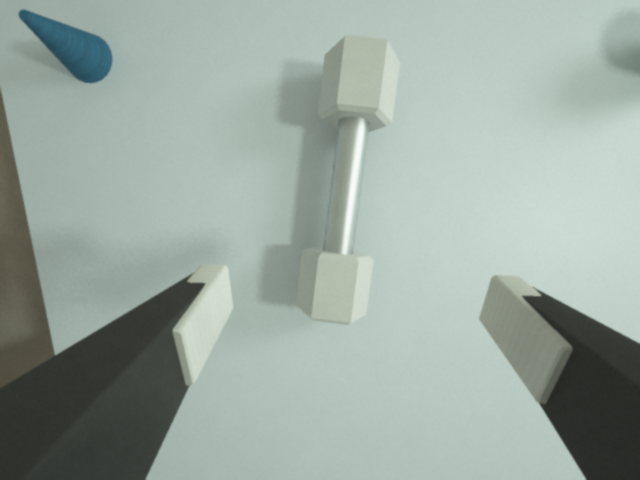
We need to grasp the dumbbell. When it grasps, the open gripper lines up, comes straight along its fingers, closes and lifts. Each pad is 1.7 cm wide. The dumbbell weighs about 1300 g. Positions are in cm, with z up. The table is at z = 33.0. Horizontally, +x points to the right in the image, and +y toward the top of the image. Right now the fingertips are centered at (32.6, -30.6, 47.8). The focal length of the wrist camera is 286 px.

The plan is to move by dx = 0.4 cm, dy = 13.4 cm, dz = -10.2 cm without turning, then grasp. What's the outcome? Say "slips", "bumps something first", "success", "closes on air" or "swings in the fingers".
slips

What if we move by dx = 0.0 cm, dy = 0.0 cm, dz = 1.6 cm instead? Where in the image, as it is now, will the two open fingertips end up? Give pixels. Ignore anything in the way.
(212, 300) and (513, 313)

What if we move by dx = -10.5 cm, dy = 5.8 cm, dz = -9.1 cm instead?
(123, 170) and (255, 173)

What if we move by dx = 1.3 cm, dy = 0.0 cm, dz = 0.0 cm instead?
(266, 288) and (522, 298)
